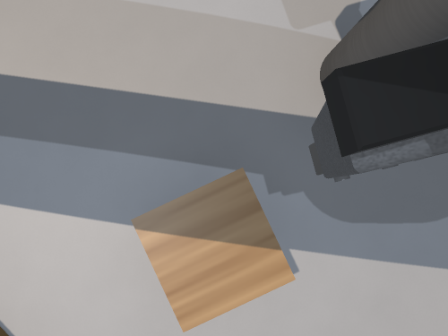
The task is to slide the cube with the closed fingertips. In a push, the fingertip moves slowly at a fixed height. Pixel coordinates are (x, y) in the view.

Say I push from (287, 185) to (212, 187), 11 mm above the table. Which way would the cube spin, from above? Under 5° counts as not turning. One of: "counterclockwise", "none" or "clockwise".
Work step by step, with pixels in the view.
In the view, it goes mostly left.
The center of mass is at (208, 244).
The push's line passes above the center of mass.
Pushing left, above the center of mass, turns it counterclockwise.
Answer: counterclockwise
